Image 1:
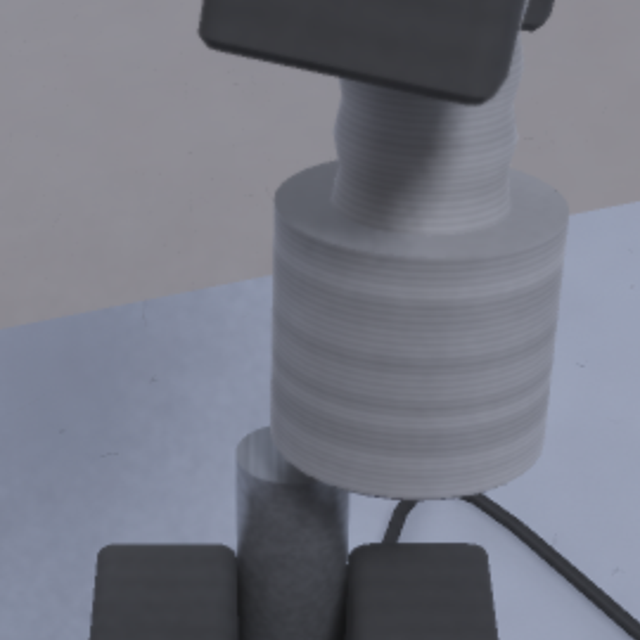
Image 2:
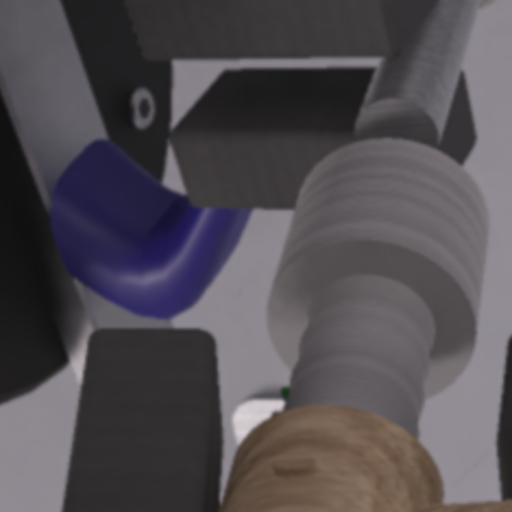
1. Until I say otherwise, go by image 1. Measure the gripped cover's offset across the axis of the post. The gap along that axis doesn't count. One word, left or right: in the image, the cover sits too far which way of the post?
right
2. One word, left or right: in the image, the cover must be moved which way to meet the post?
left
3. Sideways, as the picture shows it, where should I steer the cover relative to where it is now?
Further left
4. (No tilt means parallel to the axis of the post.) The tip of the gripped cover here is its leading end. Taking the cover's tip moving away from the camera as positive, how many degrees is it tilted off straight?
-3.3°
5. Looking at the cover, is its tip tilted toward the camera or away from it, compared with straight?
toward
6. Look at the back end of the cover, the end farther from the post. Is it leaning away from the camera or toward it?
Away
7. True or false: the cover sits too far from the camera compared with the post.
False
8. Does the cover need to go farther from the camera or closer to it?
Farther from the camera, by 1.0 mm.
